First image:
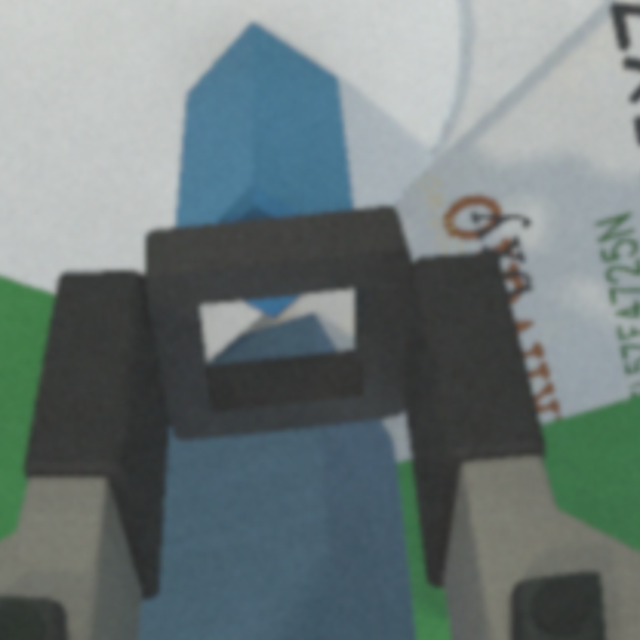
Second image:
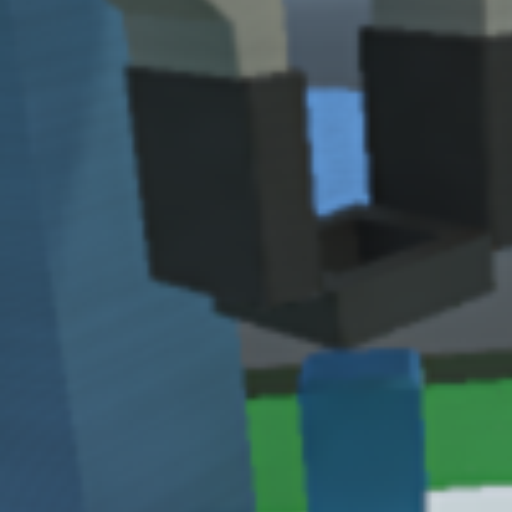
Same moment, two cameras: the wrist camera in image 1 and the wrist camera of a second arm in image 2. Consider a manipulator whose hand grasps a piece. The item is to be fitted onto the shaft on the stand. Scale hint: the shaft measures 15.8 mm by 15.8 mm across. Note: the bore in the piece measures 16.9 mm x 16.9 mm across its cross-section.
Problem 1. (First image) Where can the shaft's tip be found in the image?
[264, 264]

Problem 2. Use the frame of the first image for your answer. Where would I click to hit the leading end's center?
[277, 306]

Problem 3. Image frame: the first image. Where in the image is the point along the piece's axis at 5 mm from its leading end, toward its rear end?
[282, 338]

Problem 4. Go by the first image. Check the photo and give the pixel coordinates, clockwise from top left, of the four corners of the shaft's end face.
[186, 270], [254, 205], [343, 256], [273, 317]

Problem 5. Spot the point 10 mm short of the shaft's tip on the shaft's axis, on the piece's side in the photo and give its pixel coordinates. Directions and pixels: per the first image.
[265, 326]

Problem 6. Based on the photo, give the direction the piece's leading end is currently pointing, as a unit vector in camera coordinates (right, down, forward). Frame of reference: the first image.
[-0.09, -0.52, 0.85]

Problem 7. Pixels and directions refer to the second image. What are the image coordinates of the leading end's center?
[354, 302]

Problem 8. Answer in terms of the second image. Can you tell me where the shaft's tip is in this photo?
[359, 363]

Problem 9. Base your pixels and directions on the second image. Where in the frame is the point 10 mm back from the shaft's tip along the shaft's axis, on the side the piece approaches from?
[354, 285]

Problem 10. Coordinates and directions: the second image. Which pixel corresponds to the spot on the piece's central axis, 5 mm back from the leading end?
[349, 262]

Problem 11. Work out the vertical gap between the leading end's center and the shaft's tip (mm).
8.4 mm

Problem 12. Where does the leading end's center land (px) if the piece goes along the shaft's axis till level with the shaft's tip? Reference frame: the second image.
[358, 367]

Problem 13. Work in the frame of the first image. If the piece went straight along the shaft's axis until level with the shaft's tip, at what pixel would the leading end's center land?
[276, 254]

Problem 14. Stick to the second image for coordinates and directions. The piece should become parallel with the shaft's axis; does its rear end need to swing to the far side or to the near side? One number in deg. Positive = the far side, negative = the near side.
4

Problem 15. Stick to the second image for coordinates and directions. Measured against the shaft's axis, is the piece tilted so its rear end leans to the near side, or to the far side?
near side

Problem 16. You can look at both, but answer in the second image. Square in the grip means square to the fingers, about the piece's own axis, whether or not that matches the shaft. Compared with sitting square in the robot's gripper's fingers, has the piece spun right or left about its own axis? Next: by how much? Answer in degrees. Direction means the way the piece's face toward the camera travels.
0°

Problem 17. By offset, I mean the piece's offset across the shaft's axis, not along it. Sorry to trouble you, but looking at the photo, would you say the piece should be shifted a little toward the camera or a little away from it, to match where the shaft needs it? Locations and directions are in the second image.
away

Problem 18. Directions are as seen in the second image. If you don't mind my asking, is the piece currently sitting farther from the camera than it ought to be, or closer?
closer

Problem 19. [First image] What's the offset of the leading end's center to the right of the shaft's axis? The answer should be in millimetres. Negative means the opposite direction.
1.4

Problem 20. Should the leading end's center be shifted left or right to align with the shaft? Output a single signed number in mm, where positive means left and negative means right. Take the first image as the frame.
1.4

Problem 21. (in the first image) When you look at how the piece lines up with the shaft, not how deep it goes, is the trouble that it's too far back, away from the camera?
No

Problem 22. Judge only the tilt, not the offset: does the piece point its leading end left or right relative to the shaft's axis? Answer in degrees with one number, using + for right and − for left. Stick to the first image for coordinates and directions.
-5

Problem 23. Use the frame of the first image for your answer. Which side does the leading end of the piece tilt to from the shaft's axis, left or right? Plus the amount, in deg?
left, 5°
